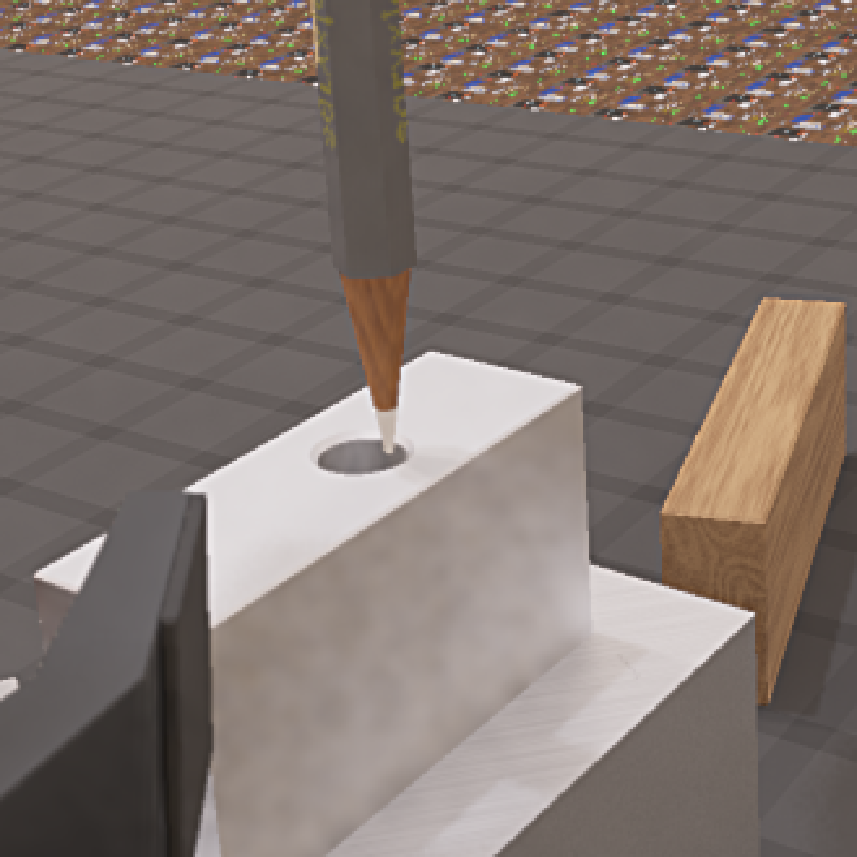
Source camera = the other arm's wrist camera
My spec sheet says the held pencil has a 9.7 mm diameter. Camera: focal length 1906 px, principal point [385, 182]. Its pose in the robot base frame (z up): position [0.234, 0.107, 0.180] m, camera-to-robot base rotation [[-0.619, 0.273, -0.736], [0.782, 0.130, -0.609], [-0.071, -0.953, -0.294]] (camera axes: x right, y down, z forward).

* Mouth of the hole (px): [361, 451]
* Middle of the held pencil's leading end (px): [389, 451]
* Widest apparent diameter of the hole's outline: 91 px
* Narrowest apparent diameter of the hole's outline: 39 px
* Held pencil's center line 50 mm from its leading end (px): [357, 35]
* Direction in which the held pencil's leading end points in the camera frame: [0.07, 0.95, 0.29]
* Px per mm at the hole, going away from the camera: 3.6
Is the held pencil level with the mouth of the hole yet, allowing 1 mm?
Yes
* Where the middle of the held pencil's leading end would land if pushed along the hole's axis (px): [389, 453]
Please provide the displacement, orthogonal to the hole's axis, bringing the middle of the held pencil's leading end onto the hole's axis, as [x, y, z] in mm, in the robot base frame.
[1.3, -3.1, 0.0]
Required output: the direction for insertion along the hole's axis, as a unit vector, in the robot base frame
[0.00, 0.00, -1.00]
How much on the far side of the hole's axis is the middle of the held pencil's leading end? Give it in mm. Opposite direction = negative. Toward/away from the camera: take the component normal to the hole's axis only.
-1.0
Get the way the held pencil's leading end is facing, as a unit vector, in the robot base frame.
[0.00, 0.00, -1.00]
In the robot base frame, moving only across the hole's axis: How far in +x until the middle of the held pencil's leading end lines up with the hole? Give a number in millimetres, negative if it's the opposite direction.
+1.3
